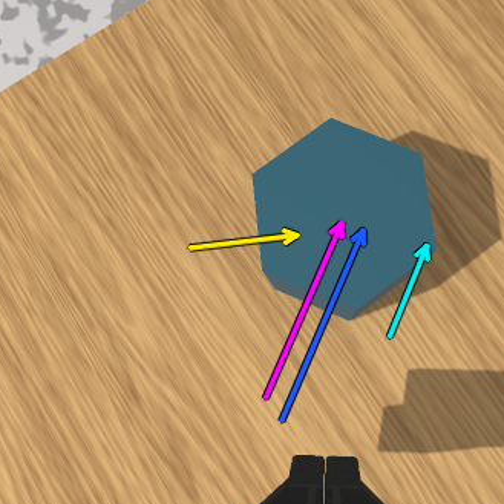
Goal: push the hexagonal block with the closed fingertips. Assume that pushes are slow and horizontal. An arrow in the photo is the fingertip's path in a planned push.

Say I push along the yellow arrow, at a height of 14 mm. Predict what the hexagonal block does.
It slides along with almost no turn.
